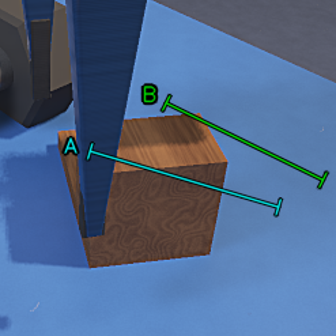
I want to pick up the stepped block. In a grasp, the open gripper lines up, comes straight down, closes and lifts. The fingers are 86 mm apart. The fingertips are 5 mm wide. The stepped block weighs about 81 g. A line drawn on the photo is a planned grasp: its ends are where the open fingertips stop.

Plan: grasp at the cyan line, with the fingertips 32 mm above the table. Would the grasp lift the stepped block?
No
